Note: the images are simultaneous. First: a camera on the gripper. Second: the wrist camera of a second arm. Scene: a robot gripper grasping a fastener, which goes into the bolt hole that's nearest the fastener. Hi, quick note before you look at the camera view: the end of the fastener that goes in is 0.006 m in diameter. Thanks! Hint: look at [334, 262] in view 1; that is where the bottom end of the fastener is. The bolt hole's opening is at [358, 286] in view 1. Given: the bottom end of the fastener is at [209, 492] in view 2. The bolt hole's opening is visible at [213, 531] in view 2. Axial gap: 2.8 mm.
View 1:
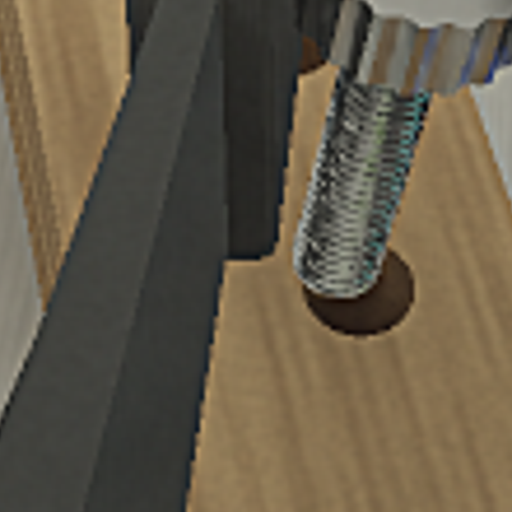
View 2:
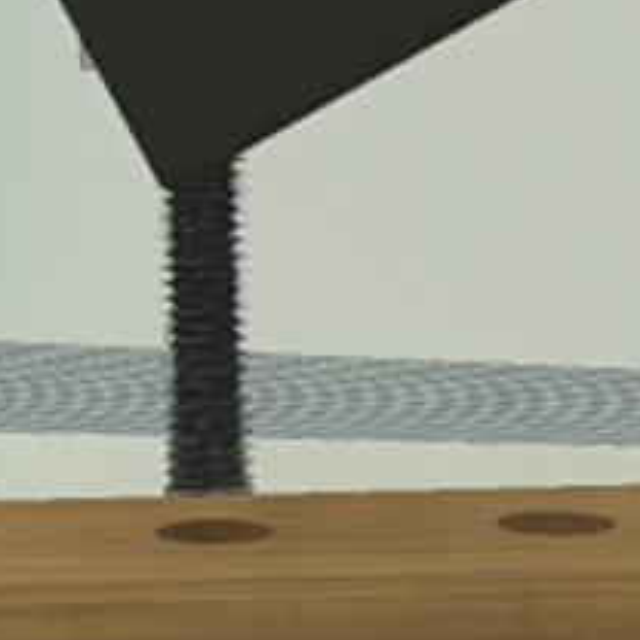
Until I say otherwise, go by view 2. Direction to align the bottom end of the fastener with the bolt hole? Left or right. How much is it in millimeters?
right, 0.3 mm
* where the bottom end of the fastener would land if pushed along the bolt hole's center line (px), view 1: [332, 285]
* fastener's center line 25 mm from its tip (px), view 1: [406, 10]

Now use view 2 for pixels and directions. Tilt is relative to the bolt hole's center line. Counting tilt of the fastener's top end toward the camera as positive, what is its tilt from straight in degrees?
-6°

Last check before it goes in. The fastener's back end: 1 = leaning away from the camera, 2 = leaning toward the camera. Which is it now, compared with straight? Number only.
1
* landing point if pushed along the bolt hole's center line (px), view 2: [208, 537]

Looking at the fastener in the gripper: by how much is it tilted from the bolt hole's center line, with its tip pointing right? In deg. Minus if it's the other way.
2
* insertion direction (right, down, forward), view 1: [-0.10, 0.68, 0.72]

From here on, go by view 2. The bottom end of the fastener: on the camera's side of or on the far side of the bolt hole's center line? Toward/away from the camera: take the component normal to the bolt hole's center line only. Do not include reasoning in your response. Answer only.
camera's side
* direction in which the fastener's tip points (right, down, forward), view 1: [-0.19, 0.71, 0.68]
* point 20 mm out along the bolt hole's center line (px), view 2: [215, 209]
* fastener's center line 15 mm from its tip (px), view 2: [202, 247]
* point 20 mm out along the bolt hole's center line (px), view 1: [383, 106]
